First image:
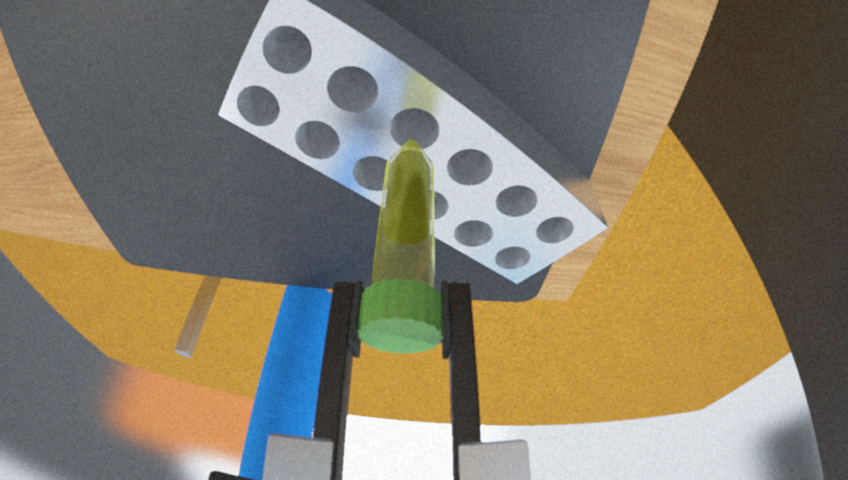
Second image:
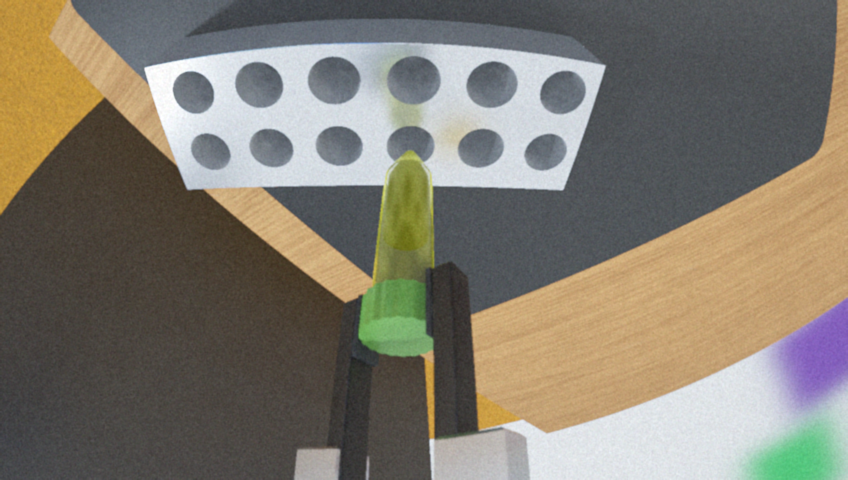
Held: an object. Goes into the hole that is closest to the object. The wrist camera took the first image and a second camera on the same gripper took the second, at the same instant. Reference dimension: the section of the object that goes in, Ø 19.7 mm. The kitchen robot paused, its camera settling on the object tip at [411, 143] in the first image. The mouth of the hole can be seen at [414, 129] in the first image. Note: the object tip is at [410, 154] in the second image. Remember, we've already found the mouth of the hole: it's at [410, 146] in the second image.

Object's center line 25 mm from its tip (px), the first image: [409, 180]
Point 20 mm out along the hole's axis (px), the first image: [410, 154]
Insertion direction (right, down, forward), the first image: [0.06, -0.75, 0.66]
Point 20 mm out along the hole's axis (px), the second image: [411, 171]
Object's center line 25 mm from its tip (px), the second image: [408, 189]
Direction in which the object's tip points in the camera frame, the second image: [0.00, -0.73, 0.68]
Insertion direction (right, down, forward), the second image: [-0.05, -0.74, 0.68]
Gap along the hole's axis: 9.2 mm
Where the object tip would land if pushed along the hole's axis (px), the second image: [409, 143]
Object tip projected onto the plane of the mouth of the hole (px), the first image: [413, 132]

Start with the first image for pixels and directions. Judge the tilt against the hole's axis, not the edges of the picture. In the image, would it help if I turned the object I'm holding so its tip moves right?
Yes

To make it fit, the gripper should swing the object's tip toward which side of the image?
Right

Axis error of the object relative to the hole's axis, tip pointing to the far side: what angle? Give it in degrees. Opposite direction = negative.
-1.7

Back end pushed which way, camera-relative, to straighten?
Toward the camera.

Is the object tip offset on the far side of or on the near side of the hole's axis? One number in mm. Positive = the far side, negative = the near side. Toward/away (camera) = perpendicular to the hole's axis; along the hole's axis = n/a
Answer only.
1.6

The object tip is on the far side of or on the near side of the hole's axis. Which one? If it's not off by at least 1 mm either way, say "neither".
Far side
